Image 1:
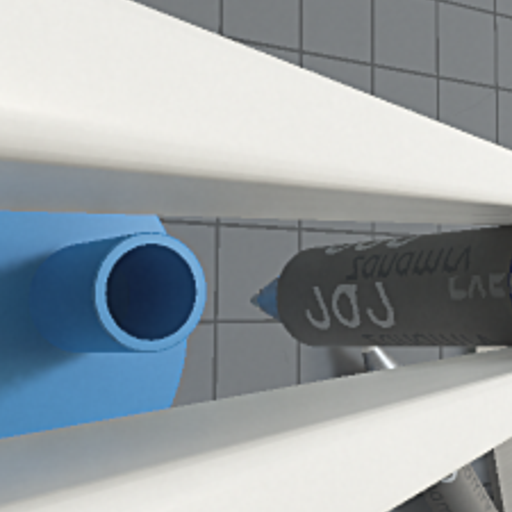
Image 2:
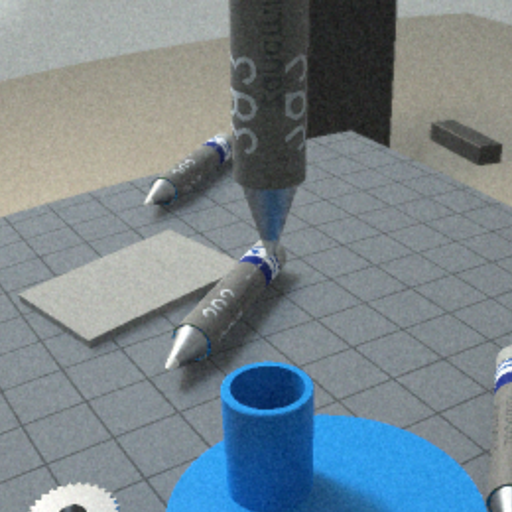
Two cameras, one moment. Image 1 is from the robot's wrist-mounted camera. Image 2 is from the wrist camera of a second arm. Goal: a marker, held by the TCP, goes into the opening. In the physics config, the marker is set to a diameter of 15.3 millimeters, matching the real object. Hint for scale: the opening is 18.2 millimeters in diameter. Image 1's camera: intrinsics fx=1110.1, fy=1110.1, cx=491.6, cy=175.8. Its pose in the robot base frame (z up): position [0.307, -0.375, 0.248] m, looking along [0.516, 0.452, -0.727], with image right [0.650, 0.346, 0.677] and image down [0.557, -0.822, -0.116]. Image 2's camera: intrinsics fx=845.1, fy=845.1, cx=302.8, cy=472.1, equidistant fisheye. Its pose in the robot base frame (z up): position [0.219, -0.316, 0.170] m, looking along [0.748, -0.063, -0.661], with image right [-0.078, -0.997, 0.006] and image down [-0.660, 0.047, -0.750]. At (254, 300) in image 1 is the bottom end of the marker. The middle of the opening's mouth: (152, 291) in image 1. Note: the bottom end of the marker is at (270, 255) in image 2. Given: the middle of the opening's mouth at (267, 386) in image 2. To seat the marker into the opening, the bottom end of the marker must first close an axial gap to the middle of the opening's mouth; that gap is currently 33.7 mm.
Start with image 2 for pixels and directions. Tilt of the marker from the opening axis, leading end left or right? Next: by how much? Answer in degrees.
0 degrees
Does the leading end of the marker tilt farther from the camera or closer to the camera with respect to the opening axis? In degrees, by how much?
0 degrees
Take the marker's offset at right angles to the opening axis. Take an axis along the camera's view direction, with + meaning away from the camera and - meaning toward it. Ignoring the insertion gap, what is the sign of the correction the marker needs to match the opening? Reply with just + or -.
-
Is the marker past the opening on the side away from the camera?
Yes
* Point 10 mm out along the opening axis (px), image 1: (177, 289)
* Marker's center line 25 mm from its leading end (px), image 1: (341, 295)
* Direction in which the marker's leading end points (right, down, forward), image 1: [-0.68, 0.11, 0.73]
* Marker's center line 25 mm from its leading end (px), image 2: (269, 149)
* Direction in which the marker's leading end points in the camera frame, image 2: [-0.01, 0.75, 0.66]
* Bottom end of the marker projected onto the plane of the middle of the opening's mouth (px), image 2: (272, 379)
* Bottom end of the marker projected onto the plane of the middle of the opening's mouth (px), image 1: (161, 306)
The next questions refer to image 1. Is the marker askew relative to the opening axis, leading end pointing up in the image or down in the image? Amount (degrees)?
0 degrees
